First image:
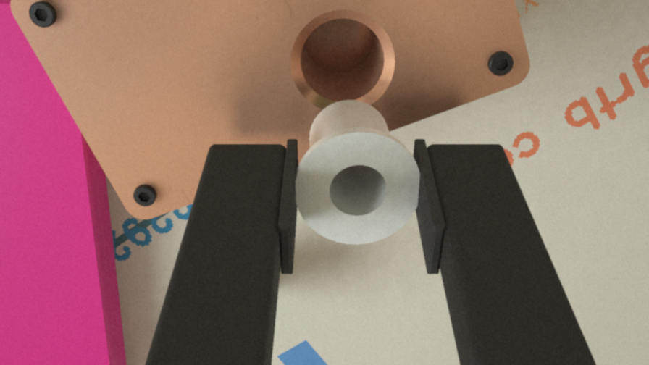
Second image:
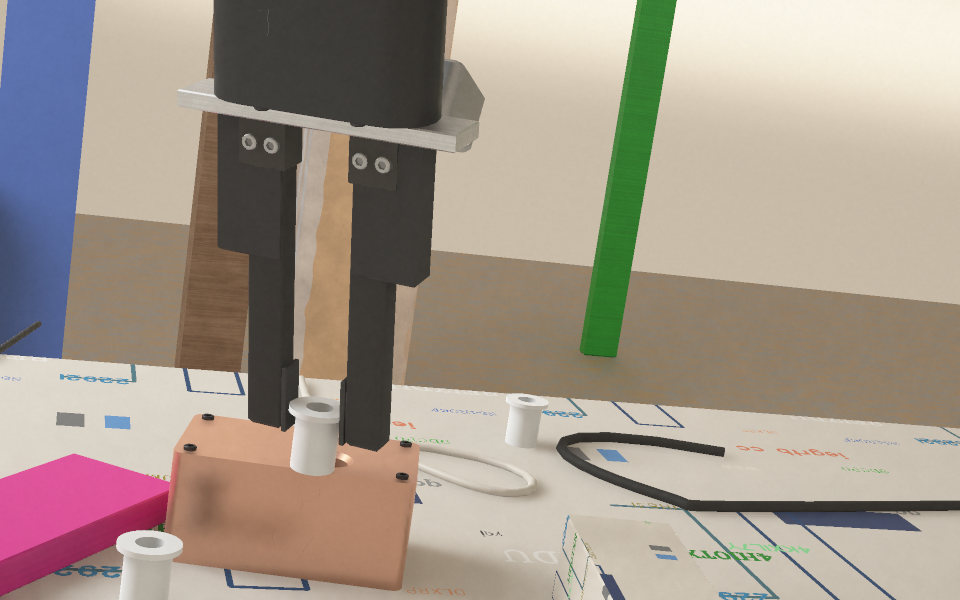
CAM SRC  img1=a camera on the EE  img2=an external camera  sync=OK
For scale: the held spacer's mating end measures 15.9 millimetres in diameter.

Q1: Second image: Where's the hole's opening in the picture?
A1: (326, 458)

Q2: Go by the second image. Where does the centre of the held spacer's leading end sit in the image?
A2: (312, 467)

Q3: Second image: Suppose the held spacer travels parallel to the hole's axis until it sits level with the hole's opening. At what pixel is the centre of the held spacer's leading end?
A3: (311, 468)

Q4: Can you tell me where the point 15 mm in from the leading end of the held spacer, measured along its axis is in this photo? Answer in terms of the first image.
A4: (354, 170)

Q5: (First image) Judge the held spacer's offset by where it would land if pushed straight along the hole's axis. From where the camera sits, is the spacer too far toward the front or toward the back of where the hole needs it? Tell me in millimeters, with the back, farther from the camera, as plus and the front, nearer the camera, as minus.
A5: +14.8 mm

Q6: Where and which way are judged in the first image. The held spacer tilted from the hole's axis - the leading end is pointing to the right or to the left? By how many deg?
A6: Left, 1°

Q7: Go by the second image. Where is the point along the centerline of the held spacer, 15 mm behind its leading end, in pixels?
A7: (317, 427)

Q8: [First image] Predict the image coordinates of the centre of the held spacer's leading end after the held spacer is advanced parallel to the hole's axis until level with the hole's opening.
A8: (348, 136)

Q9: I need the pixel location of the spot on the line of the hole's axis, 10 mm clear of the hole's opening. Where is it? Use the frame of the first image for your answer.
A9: (344, 76)

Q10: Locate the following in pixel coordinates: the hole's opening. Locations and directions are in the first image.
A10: (342, 63)

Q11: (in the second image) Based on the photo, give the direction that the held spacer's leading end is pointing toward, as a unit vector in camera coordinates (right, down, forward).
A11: [-0.15, 0.95, 0.26]

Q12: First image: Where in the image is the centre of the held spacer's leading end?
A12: (348, 137)

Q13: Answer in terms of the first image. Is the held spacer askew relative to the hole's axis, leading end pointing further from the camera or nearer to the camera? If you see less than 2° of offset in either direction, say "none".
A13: Nearer

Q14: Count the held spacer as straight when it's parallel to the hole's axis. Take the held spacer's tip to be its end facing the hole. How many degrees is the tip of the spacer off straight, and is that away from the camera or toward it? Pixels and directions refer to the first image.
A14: 4°, toward the camera

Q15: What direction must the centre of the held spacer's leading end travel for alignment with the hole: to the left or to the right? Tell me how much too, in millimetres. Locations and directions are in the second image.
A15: Right, 4.7 mm
